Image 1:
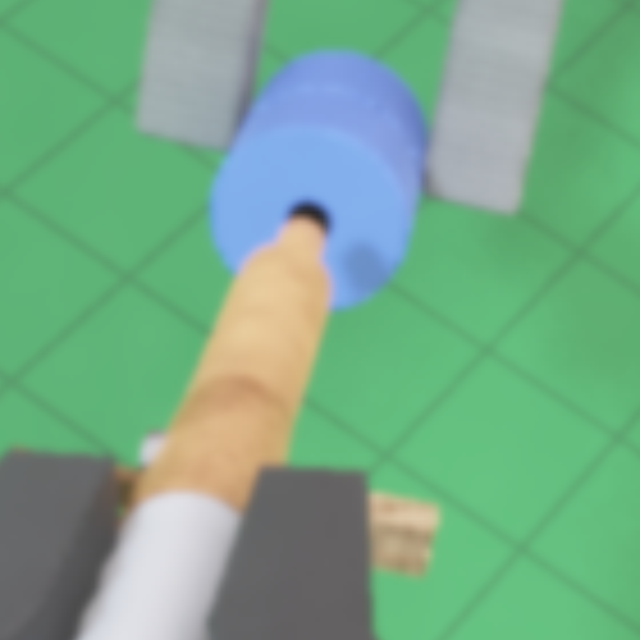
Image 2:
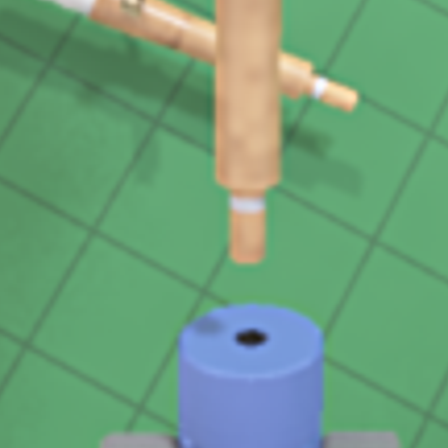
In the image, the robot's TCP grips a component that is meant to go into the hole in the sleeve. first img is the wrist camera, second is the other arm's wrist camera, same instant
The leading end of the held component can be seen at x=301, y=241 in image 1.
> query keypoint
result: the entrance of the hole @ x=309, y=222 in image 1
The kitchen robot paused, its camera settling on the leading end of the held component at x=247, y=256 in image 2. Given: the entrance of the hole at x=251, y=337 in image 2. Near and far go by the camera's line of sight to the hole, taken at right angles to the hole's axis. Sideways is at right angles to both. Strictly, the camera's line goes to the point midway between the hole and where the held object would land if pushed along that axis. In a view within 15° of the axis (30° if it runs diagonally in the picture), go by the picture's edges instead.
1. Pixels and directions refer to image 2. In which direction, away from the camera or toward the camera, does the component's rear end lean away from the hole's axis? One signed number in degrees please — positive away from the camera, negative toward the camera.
0.0
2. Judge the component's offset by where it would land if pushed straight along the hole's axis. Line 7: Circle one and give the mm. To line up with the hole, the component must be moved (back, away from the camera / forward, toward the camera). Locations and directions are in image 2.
Back, away from the camera, 2.8 mm
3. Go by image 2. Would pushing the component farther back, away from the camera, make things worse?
No
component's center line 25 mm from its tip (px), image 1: x=254, y=370
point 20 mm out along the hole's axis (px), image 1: x=276, y=312
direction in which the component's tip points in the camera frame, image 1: [-0.03, -0.46, 0.89]
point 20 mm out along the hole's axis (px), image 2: x=252, y=179
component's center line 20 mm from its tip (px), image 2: x=248, y=89
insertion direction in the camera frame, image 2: [-0.02, 0.97, 0.25]
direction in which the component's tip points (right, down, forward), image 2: [-0.02, 0.97, 0.25]
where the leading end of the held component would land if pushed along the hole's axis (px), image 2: x=247, y=350
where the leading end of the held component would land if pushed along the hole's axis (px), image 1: x=319, y=192
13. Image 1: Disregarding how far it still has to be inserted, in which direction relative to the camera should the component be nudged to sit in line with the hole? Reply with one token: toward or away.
away
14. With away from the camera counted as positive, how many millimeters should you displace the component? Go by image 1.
2.9 mm
